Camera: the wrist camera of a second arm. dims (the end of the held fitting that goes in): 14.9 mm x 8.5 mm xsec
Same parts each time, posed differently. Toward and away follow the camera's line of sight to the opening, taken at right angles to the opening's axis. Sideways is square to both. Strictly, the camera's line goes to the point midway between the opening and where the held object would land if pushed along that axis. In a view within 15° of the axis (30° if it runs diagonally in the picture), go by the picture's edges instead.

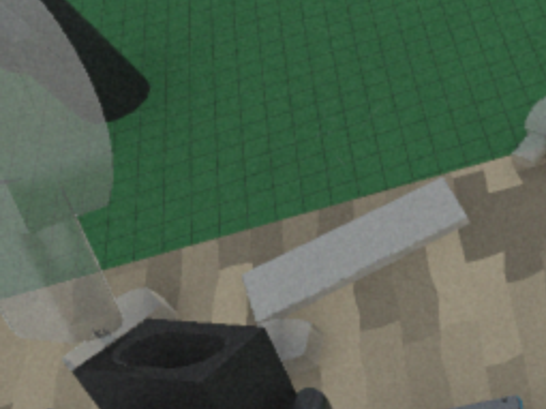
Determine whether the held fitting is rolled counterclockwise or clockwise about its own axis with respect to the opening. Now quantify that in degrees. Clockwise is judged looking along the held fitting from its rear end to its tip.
0 degrees
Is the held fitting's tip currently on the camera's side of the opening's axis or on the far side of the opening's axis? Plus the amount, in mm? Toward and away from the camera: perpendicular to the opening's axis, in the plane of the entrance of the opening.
12.6 mm to the far side

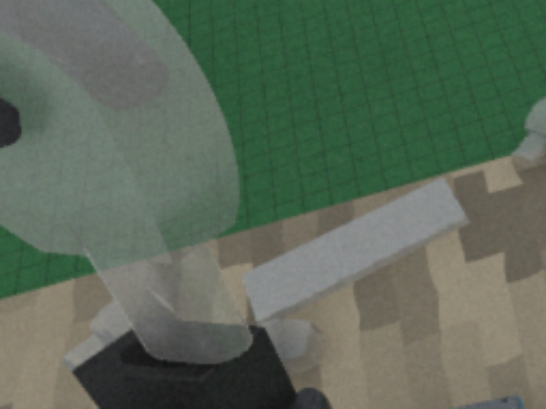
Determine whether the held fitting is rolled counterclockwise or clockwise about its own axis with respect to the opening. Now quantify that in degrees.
0 degrees
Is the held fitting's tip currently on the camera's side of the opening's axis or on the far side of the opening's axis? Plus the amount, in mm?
4.4 mm to the camera's side

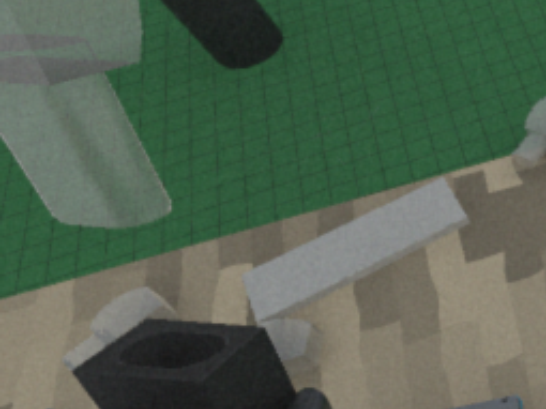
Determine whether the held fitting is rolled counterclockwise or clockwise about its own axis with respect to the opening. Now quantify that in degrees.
3 degrees clockwise
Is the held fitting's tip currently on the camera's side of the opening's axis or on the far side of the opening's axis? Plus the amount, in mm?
0.5 mm to the far side

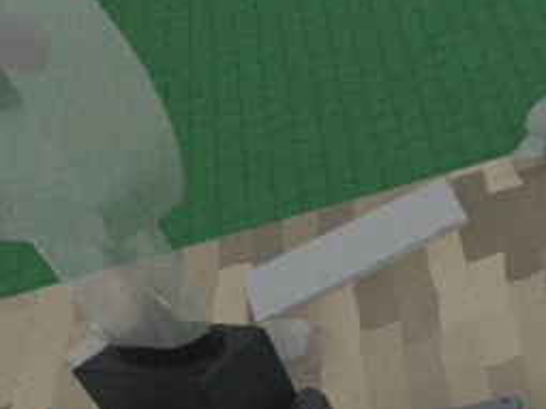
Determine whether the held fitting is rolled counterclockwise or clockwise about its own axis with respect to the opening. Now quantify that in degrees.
1 degree counterclockwise
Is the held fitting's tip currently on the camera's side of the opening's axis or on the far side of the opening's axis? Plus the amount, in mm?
0.1 mm to the camera's side

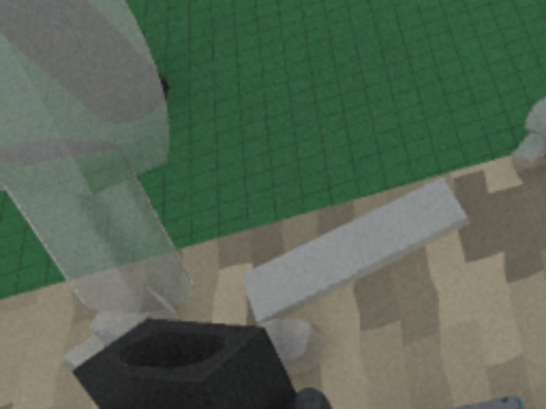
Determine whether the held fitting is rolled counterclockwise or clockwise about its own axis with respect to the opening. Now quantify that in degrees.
0 degrees
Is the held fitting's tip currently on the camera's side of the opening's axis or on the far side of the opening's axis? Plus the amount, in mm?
0.0 mm

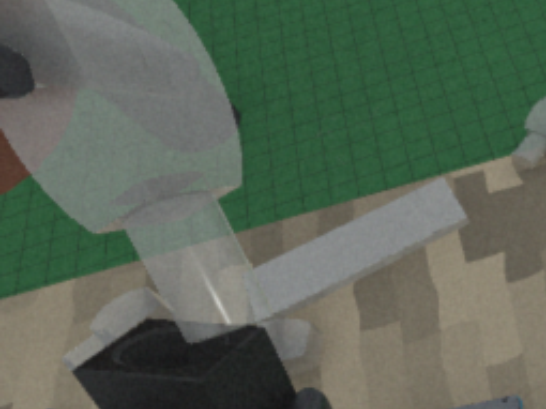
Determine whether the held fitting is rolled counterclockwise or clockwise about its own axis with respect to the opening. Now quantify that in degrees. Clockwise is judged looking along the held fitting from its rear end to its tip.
14 degrees clockwise
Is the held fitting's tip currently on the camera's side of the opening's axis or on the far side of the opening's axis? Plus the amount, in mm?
9.3 mm to the camera's side

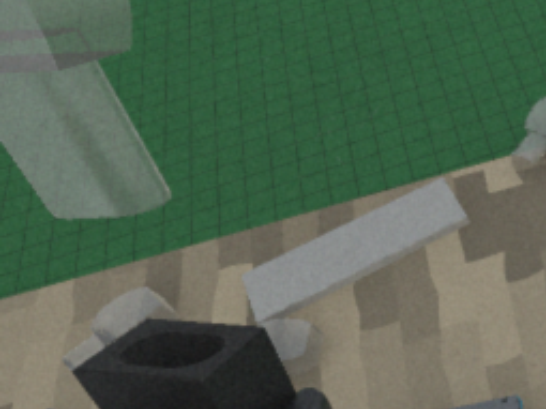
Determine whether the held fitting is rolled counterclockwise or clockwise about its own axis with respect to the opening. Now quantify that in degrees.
6 degrees counterclockwise
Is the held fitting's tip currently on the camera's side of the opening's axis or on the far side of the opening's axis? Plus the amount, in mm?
2.7 mm to the far side
